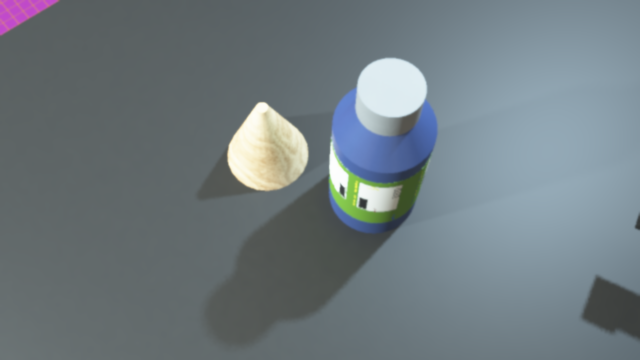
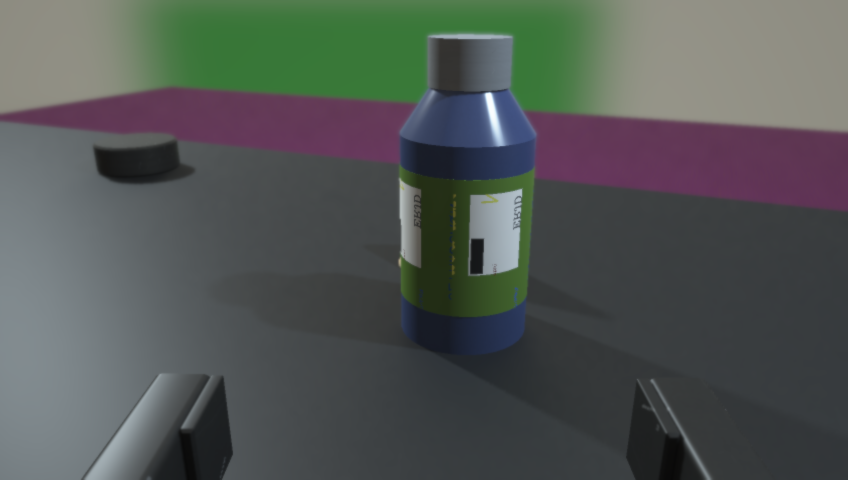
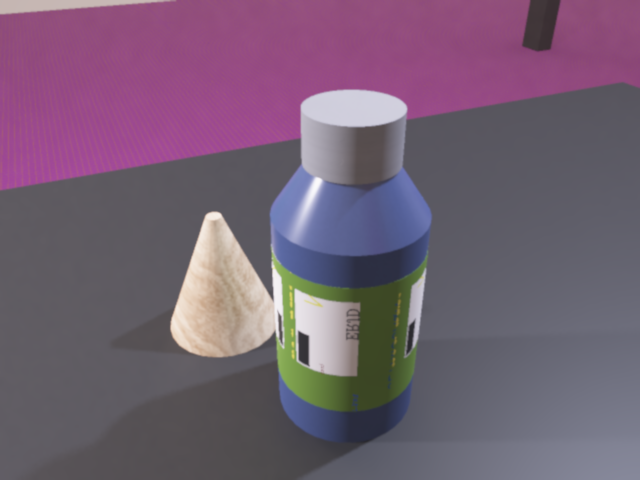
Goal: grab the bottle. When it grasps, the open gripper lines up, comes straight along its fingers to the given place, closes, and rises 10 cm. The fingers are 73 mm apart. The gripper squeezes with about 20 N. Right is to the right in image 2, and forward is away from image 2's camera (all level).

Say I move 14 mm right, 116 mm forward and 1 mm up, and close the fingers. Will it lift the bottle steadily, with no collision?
Yes.

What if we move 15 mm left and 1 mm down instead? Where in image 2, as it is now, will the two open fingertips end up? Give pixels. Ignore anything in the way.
[145, 418] and [545, 421]

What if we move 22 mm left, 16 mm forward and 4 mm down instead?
[145, 384] and [497, 387]

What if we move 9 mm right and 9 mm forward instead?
[285, 387] and [661, 390]

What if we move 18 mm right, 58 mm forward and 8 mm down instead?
[359, 312] and [630, 314]
